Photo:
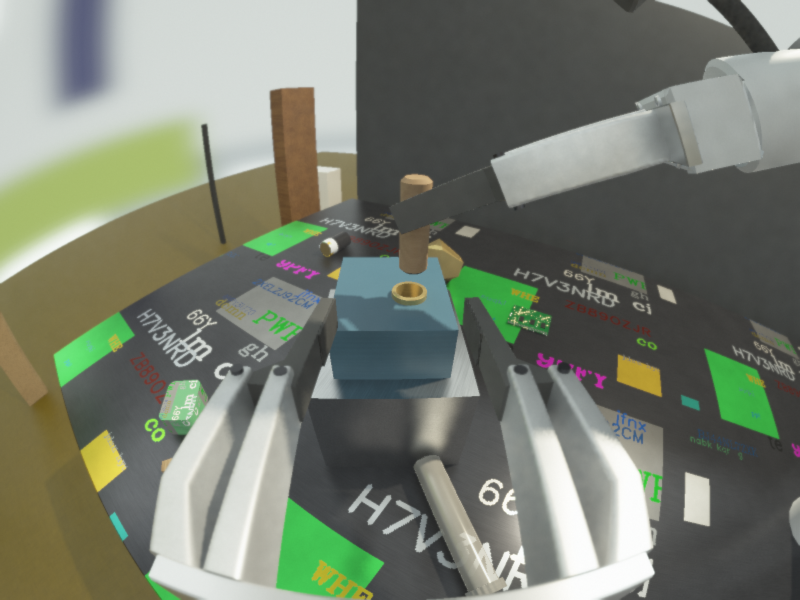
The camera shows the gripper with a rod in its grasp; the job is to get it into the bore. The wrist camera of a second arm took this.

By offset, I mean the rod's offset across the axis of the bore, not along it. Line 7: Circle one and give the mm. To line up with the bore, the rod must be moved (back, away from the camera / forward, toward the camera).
Back, away from the camera, 4.8 mm
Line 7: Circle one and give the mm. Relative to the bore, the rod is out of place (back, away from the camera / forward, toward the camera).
Forward, toward the camera, 4.8 mm
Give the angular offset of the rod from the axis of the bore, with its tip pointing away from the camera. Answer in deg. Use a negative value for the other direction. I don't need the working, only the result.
0
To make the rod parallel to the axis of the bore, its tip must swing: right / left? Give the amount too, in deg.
0°
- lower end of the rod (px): (412, 269)
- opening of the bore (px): (409, 290)
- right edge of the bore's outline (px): (423, 290)
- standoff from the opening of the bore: 1.68 cm
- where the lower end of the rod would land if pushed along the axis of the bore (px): (411, 294)
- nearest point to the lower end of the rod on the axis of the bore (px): (410, 265)
